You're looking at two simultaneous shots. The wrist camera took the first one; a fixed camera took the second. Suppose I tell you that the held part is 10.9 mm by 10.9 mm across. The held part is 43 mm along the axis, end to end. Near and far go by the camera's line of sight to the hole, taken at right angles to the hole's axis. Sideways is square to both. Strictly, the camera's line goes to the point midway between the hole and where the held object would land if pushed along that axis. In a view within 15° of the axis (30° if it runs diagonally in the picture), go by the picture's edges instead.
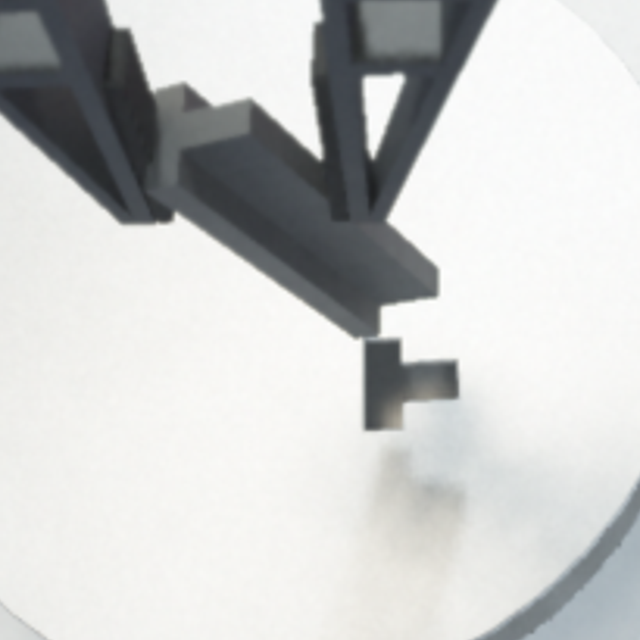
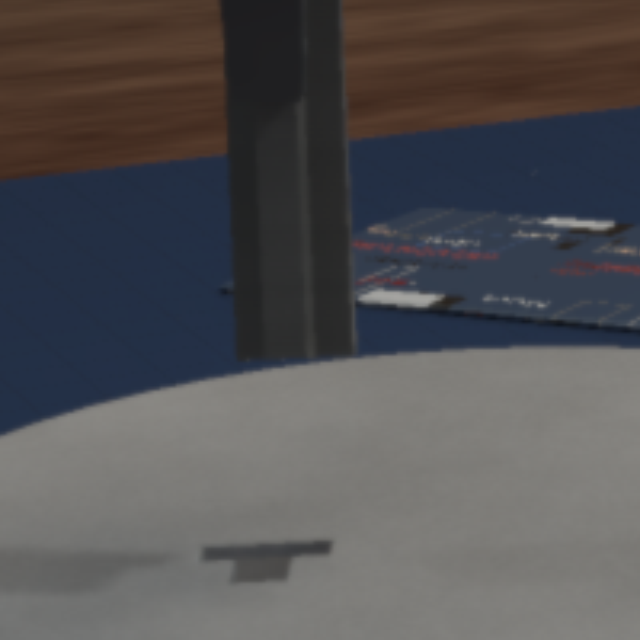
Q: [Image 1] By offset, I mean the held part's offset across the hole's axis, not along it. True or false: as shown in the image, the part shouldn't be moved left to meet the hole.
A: False
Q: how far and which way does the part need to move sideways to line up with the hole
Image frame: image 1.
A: 3 mm left
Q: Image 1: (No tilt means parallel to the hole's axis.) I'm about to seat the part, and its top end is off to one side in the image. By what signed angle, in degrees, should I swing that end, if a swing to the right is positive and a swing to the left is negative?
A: 13°
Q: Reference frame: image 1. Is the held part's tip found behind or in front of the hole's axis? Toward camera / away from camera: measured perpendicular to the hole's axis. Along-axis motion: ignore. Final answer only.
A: Behind
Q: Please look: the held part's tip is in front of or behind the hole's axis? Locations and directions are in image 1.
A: Behind
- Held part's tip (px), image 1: [397, 290]
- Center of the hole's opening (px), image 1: [410, 381]
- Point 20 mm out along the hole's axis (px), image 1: [382, 327]
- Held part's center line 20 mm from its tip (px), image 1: [317, 224]
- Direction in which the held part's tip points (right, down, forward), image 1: [0.41, 0.26, 0.87]
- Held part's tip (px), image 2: [292, 358]
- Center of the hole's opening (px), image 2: [261, 561]
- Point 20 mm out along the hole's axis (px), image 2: [247, 359]
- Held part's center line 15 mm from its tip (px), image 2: [286, 199]
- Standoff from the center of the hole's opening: 20 mm
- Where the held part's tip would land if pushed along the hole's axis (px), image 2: [306, 564]
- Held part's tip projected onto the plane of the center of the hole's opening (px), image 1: [424, 348]
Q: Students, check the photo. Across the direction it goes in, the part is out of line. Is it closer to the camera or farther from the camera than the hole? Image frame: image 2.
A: Closer
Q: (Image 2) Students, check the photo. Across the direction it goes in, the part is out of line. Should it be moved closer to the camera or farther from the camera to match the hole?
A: Farther
